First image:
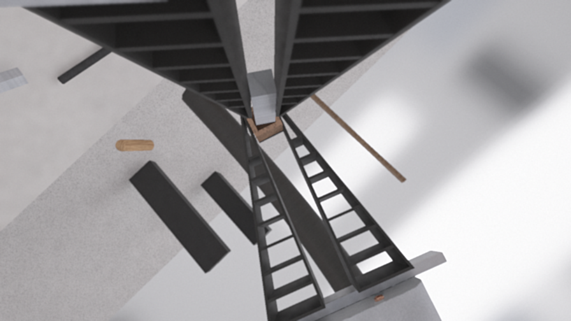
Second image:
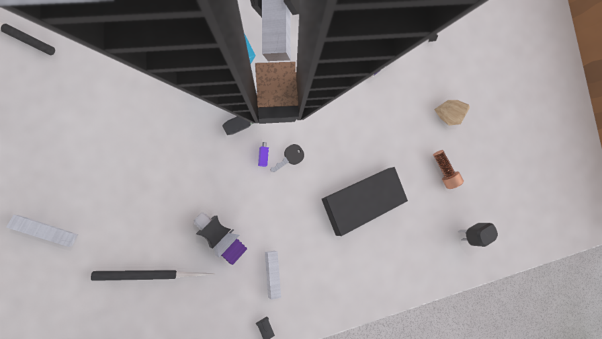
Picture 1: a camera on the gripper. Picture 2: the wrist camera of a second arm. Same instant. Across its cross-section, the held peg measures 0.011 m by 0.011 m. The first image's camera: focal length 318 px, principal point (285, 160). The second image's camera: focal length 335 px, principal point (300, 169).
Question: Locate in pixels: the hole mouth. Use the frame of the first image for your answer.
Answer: (262, 117)

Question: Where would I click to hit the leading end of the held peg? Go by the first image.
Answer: (263, 114)

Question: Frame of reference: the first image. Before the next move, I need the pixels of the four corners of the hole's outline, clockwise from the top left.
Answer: (248, 113), (267, 103), (276, 121), (257, 131)

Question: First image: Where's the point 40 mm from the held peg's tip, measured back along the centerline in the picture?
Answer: (262, 89)

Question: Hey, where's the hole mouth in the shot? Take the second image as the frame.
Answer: (274, 68)

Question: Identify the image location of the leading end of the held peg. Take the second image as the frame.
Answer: (276, 57)

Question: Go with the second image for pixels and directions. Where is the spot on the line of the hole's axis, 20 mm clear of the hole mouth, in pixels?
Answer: (271, 23)

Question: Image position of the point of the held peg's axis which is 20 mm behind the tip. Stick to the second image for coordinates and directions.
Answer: (276, 13)

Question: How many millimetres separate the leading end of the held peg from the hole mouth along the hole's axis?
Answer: 5 mm

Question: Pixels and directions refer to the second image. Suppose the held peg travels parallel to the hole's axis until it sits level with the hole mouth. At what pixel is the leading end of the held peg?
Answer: (277, 68)

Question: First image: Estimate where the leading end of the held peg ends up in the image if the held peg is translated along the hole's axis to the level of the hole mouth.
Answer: (264, 116)

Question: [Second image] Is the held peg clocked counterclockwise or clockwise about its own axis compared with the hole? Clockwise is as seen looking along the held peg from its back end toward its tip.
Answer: clockwise

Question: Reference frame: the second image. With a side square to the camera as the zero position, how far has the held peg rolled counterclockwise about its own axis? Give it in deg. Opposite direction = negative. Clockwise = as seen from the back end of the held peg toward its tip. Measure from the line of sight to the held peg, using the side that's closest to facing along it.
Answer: -12

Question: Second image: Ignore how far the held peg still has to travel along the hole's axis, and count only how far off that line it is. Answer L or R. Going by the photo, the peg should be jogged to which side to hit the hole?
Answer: L

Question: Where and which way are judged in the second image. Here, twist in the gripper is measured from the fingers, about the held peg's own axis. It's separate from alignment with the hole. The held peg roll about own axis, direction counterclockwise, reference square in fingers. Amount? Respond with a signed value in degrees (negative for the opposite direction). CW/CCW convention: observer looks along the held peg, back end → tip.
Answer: 7

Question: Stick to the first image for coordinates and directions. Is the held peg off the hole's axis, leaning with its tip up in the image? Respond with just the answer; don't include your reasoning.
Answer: no
